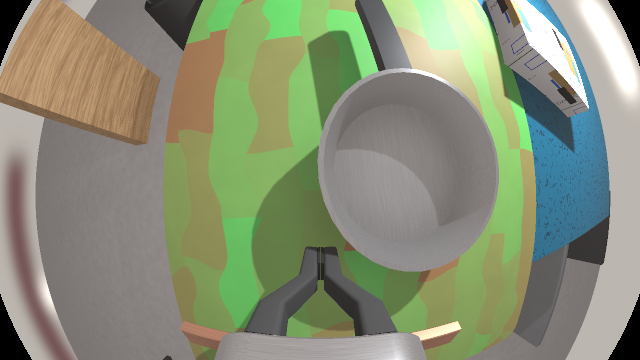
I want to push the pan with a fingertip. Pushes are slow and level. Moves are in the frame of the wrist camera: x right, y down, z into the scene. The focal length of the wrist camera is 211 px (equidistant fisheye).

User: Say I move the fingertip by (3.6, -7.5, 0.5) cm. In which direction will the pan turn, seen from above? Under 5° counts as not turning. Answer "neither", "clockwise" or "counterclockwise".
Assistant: clockwise

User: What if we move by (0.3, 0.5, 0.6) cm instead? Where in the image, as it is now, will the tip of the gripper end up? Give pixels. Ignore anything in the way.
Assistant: (324, 259)

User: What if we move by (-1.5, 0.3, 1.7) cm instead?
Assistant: (300, 251)

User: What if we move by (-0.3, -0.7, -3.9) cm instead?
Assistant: (314, 271)
